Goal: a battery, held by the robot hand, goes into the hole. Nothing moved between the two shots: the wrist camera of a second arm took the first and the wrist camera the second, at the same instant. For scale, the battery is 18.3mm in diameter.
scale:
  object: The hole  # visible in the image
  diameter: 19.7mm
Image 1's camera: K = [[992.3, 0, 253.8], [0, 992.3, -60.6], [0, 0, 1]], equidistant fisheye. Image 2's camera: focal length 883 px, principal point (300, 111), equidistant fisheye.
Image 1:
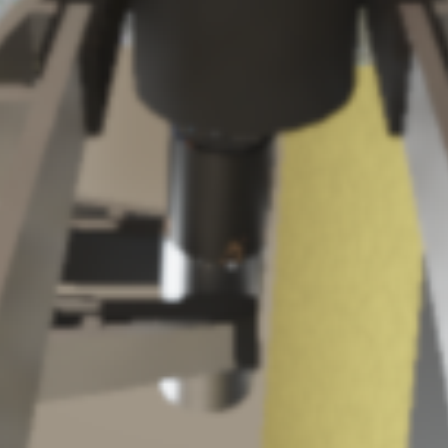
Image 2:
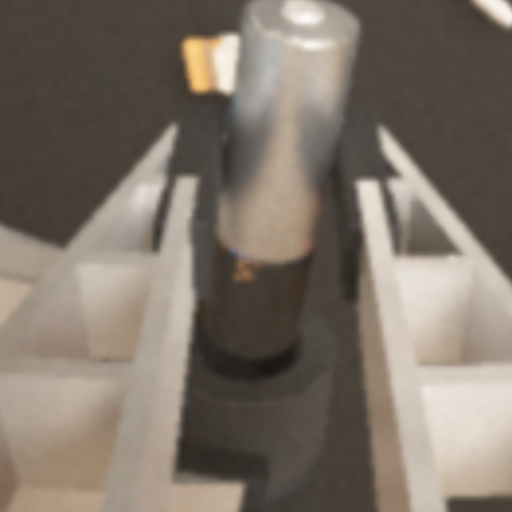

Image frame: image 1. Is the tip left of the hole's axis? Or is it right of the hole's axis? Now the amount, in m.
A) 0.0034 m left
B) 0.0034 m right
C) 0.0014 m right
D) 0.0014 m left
A
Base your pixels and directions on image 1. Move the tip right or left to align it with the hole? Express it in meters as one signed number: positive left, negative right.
-0.0034
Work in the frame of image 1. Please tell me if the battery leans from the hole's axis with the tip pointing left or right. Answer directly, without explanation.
right
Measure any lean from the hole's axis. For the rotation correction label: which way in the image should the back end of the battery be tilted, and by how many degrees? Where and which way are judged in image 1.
Right, 4°
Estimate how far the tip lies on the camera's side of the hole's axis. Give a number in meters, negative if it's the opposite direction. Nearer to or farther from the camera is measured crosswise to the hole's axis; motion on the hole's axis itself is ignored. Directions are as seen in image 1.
-0.0006
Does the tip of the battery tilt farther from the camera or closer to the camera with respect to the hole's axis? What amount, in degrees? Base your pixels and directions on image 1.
closer, 5 deg
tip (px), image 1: (224, 120)
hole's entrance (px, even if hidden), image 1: (245, 82)
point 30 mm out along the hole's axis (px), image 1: (244, 233)
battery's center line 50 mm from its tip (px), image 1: (210, 331)
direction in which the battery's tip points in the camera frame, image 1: [0.07, -0.91, -0.40]
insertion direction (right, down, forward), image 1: [0.01, -0.94, -0.33]
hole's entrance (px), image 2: (246, 341)
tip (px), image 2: (250, 324)
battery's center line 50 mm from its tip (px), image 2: (287, 100)
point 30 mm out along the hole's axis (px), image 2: (253, 217)
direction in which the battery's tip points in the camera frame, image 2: [-0.15, 0.85, 0.50]
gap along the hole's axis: 0.0074 m
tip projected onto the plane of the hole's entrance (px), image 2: (248, 353)
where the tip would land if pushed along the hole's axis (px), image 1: (224, 80)
